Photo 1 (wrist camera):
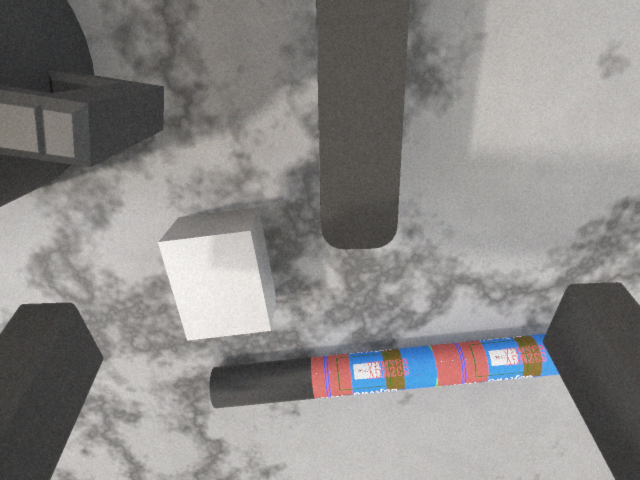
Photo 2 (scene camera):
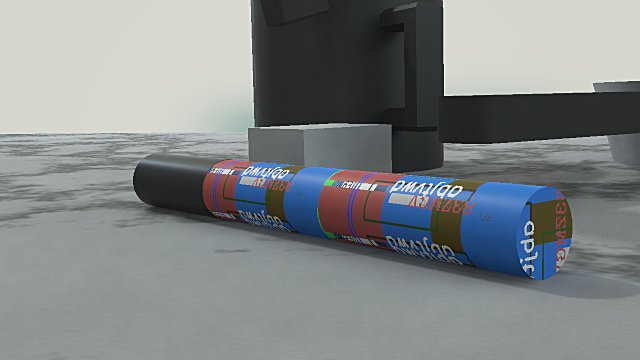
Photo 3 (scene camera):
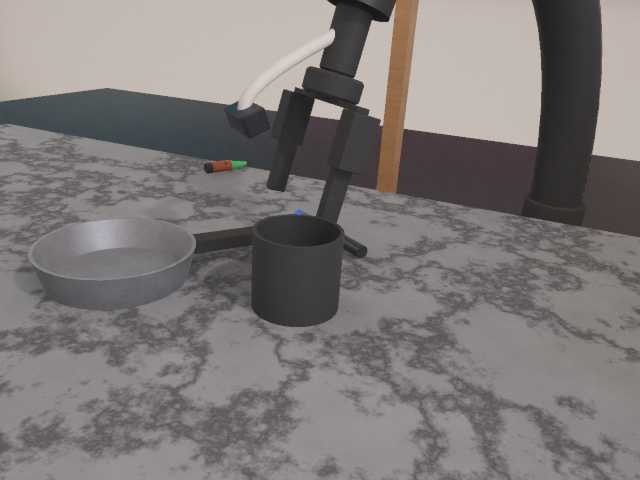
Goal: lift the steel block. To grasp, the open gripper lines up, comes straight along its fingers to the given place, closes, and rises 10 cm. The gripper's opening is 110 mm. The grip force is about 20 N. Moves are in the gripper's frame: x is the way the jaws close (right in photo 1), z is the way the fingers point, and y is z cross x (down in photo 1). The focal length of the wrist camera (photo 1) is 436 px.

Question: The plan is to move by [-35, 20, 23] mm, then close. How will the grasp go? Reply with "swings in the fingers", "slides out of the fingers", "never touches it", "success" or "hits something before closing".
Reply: never touches it

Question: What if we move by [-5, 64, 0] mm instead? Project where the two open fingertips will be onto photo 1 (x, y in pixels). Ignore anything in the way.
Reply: [145, 458] and [477, 446]

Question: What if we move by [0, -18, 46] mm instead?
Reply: [131, 169] and [501, 155]

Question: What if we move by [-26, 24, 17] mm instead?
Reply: [55, 342] and [417, 329]

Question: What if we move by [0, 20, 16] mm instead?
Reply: [137, 333] and [507, 319]
